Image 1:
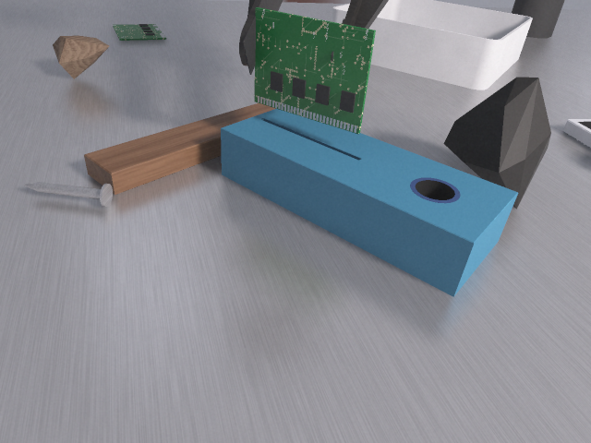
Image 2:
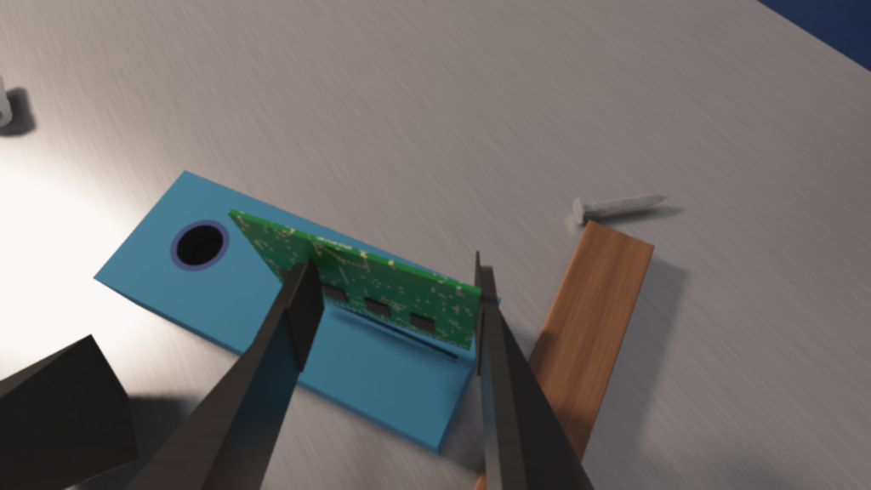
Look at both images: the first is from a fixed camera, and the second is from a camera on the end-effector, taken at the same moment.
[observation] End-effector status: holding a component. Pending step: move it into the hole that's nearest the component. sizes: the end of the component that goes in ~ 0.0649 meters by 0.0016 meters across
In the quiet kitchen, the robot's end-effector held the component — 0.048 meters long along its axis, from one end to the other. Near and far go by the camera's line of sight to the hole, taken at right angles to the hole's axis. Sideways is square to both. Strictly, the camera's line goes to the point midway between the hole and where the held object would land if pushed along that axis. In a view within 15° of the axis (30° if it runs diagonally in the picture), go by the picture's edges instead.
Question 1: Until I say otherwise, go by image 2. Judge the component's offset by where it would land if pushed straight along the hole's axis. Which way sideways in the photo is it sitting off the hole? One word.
right
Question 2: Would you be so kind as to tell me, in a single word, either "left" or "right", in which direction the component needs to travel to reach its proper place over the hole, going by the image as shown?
left
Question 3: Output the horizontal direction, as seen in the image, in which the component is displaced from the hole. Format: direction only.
right
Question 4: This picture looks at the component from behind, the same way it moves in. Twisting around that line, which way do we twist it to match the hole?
Clockwise.
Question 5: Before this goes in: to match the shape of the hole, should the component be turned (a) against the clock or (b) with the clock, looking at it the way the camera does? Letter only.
b
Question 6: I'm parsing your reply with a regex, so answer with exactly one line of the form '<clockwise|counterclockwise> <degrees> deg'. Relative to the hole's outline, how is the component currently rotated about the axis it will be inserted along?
counterclockwise 5 deg
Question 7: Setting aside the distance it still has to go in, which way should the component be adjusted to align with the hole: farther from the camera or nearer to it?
Farther
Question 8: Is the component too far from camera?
No
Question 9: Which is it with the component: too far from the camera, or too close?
Too close to the camera, 3.5 mm.
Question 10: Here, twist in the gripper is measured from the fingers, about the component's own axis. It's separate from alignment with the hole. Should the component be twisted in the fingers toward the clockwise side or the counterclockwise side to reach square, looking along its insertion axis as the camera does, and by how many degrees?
the counterclockwise side, 18 degrees
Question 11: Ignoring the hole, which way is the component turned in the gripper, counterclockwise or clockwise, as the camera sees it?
It's turned clockwise in the gripper.
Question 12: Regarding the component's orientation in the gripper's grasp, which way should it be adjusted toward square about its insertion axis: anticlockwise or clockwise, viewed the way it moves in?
Anticlockwise
